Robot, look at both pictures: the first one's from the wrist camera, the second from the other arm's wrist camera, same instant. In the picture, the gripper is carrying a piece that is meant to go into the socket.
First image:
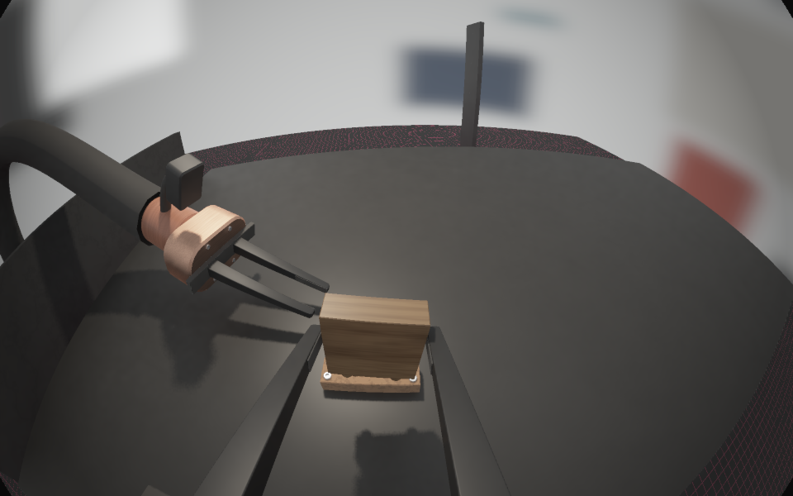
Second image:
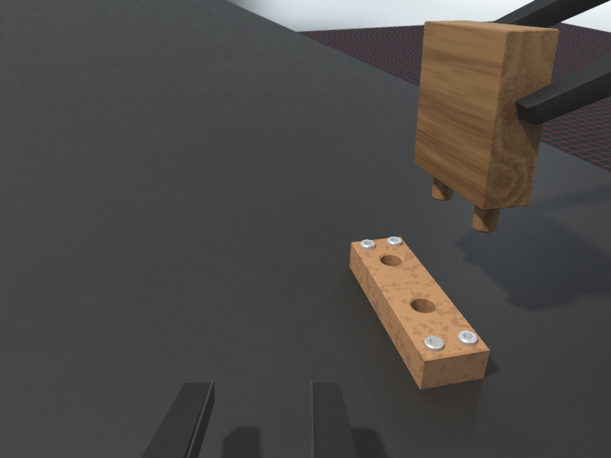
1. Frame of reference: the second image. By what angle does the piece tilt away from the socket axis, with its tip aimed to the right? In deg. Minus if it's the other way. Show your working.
Tip at (461, 211)
50 mm back along its center line: (478, 72)
If it were straight, that would be at (485, 75)
The difference has a component of 7.6 px to the left
At about 3.17 px/mm, that's 7.6 / 3.17 = 2.4 mm
Its tail end leans asin(2.4 / 50) = 3° that way, so its tip points to the right
Answer: 3
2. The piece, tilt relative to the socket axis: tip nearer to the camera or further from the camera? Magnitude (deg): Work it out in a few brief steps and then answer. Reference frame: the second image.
Tip at (461, 211)
50 mm back along its center line: (478, 72)
If it were straight, that would be at (485, 75)
The difference has a component of 2.9 px further from the camera
At about 0.69 px/mm, that's 2.9 / 0.69 = 4.2 mm
Its tail end leans asin(4.2 / 50) = 5° that way, so its tip points nearer to the camera
Answer: 5° nearer
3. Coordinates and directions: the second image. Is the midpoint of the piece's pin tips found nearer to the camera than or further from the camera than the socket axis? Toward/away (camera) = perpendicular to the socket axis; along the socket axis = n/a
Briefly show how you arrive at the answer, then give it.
The second image: tip at (461, 211), socket at (406, 280)
The first image: tip at (371, 374), socket at (376, 372)
Let g be the gap along the axis, d the offset away from the second image's camera, and s the offset to the right in the second image
s ≈ 16.4 mm
In the second image it looks 27.9 mm out along the axis: 0.83 g + 0.56 d - 0.03 s = 27.9
In the first image it looks -1.4 mm out along the axis: 0.5 g - 0.53 d - 0.69 s = -1.4
Solving: g = 28.6 mm, d = 8.3 mm
Answer: Further
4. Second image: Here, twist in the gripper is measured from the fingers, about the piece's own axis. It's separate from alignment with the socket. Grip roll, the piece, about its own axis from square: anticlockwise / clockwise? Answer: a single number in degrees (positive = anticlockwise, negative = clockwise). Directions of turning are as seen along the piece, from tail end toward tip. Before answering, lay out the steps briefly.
Across its tip, its midline runs from (452, 212) to (471, 210)
Square in the fingers, that would run from (452, 212) to (471, 210)
So it's rolled about 0°
Answer: 0
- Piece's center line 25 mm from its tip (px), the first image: (372, 354)
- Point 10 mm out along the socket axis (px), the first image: (375, 365)
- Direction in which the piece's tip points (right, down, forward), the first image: [-0.10, 0.81, 0.58]
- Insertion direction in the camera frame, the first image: [0.00, 0.81, 0.58]
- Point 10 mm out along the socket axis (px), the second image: (409, 258)
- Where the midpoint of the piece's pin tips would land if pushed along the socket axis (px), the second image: (450, 275)
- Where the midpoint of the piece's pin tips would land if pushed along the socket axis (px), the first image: (374, 393)
